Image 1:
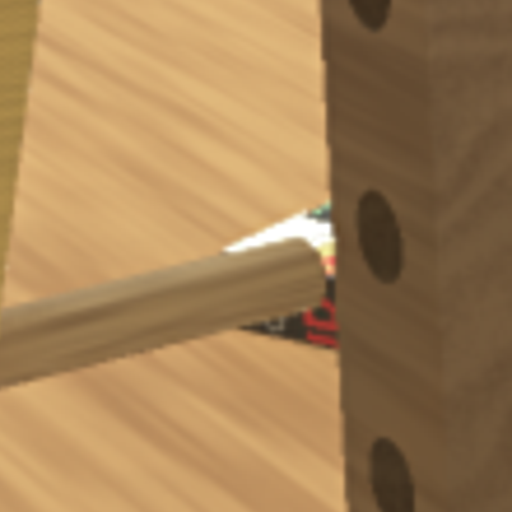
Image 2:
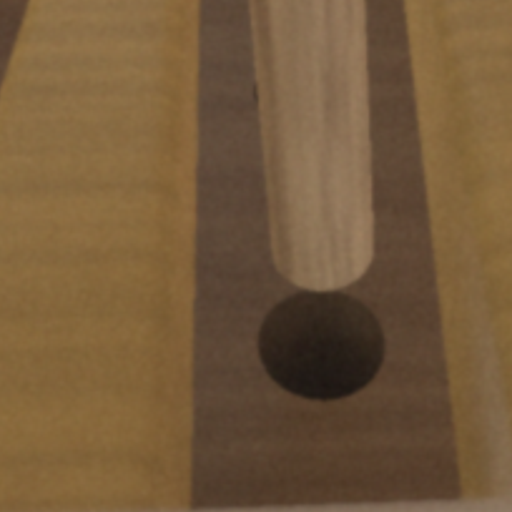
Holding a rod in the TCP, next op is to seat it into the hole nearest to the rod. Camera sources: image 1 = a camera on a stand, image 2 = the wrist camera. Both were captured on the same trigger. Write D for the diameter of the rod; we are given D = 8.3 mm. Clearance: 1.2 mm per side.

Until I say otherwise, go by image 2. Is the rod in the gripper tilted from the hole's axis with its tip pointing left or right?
Right
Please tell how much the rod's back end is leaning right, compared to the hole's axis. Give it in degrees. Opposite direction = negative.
-4
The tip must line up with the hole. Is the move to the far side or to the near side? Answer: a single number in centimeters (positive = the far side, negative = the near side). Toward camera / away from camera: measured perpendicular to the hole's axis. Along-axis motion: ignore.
-0.21
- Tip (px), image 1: [312, 269]
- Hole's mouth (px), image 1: [379, 237]
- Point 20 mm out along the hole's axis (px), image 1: [216, 270]
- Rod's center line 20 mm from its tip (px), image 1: [153, 310]
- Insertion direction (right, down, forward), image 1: [0.93, -0.17, 0.32]
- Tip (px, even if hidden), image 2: [323, 255]
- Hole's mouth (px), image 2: [321, 342]
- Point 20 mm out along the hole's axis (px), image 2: [329, 178]
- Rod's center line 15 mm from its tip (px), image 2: [314, 125]
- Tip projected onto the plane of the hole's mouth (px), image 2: [319, 320]
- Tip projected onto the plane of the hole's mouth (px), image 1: [380, 255]
